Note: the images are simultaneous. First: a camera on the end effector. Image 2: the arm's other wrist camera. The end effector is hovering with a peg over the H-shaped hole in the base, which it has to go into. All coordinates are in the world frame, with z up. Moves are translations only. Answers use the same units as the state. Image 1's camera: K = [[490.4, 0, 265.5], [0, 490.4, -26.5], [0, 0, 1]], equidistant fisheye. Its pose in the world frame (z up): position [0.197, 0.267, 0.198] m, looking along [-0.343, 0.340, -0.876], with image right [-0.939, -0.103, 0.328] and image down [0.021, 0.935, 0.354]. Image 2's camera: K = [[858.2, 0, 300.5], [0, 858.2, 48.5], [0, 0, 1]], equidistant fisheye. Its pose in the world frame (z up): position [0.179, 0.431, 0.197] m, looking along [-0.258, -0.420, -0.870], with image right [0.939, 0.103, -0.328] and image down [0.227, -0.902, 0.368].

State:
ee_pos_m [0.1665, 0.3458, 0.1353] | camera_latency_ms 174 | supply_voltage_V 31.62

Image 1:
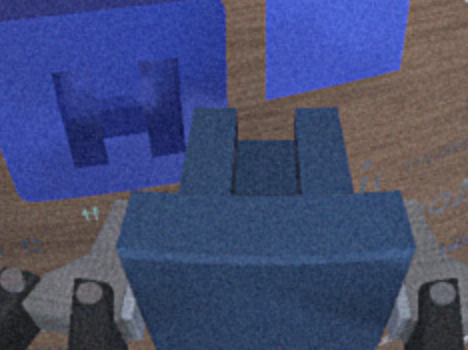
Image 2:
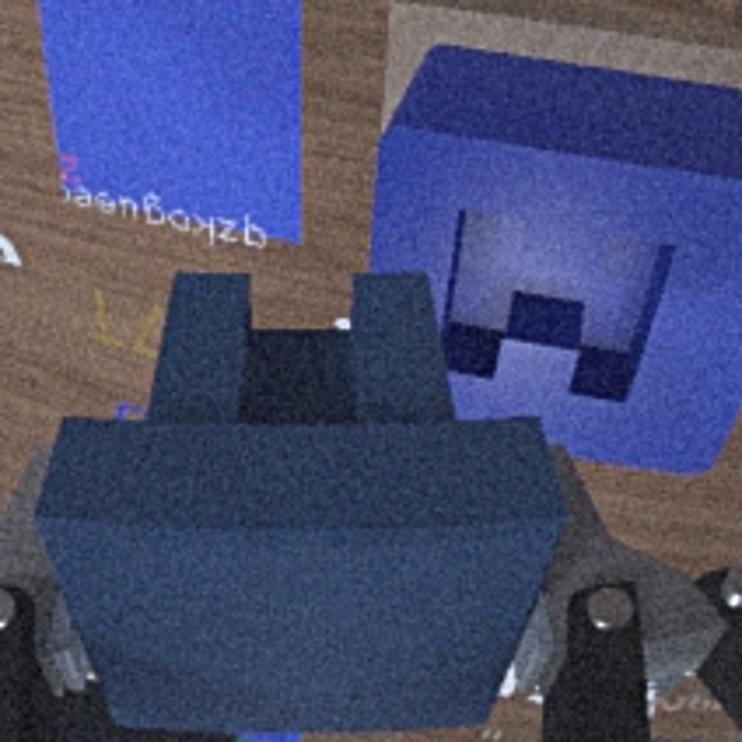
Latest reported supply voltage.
31.62 V
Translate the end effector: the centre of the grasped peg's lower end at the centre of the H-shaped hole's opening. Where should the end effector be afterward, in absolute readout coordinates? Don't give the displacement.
[0.1982, 0.3469, 0.1118]
